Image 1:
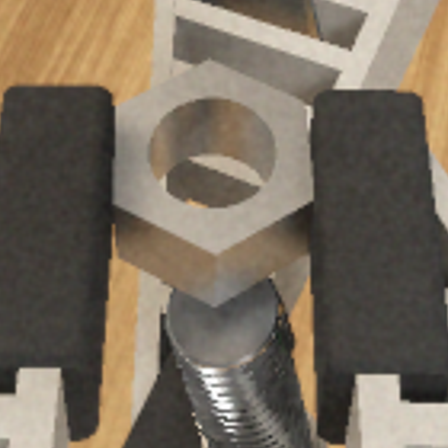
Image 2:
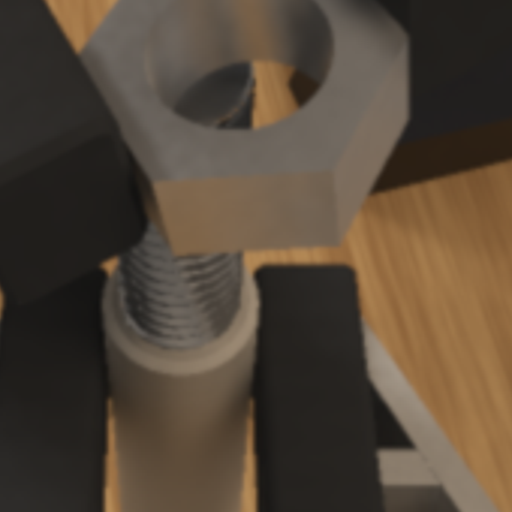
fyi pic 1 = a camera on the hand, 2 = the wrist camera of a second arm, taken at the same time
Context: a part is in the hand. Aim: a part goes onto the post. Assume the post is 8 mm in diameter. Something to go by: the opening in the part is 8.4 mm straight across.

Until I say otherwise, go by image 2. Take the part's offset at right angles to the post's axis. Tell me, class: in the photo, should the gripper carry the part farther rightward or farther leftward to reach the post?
It should carry it farther leftward.
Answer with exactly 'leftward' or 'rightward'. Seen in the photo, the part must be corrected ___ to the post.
leftward
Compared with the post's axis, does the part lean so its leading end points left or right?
right
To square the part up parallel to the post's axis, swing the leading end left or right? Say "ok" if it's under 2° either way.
left
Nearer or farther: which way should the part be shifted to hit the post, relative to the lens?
Farther
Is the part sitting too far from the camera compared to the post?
No
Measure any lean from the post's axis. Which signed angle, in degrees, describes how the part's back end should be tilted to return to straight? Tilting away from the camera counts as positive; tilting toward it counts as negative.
+4°
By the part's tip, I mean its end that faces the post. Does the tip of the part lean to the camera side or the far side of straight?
It leans to the far side, by 4°.
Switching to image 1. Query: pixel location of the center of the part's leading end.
(211, 207)
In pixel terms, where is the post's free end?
(222, 309)
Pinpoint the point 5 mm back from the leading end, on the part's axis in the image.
(212, 166)
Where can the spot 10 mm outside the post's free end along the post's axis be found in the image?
(200, 229)
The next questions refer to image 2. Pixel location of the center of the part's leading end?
(252, 132)
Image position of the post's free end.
(180, 66)
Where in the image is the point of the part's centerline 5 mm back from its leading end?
(242, 72)
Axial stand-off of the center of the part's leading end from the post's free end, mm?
2 mm
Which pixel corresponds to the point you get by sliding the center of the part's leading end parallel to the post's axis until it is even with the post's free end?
(251, 153)
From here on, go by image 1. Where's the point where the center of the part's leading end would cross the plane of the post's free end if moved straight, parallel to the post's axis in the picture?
(215, 221)
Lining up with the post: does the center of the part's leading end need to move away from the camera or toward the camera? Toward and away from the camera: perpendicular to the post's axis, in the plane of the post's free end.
toward
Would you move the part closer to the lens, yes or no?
Yes
